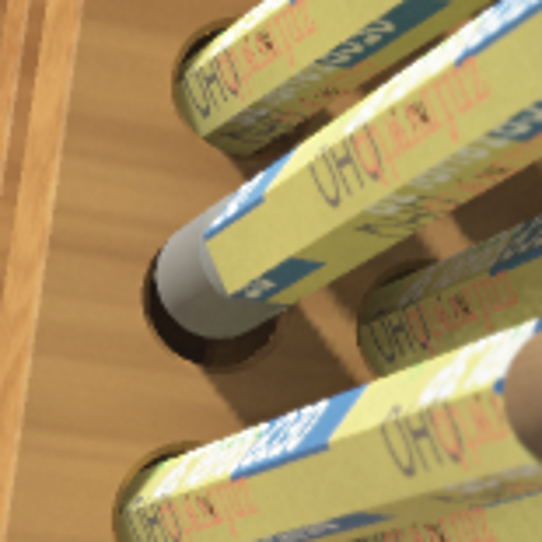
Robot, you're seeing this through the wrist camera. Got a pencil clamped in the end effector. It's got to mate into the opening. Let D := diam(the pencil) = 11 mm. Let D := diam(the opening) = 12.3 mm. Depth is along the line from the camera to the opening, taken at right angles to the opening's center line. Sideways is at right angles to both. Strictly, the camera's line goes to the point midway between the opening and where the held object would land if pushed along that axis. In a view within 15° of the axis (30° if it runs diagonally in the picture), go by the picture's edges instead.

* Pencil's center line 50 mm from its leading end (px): [418, 147]
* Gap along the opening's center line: 1.3 mm
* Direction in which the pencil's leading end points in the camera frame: [-0.54, 0.25, 0.81]
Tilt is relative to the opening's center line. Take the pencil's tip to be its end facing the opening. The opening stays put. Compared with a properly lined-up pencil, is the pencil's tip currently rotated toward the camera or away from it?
The tip is rotated 2° toward the camera.
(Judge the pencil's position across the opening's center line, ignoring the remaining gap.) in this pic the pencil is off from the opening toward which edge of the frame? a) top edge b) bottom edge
a
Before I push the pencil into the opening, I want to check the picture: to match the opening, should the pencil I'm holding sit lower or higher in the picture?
lower
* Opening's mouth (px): [218, 299]
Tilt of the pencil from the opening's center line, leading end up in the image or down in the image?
Down
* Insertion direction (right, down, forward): [-0.53, 0.21, 0.82]
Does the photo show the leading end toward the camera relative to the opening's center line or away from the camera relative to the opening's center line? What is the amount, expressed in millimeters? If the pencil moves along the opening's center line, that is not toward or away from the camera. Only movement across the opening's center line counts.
0.0 mm
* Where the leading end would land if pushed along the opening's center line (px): [209, 283]
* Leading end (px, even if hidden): [213, 280]
